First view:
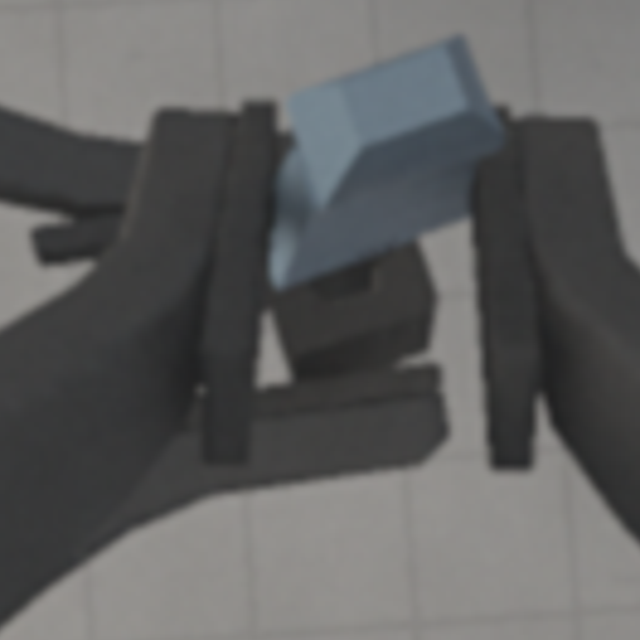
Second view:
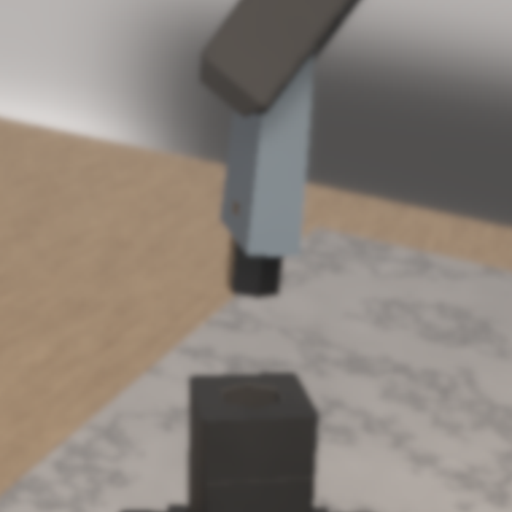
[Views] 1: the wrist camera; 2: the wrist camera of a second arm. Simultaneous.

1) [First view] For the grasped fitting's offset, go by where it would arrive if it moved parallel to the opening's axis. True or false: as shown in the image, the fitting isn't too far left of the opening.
True
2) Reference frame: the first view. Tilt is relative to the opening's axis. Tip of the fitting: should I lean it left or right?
Right.
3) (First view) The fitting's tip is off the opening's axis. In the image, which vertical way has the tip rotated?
Up
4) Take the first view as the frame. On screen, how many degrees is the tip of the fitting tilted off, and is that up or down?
3.7°, up
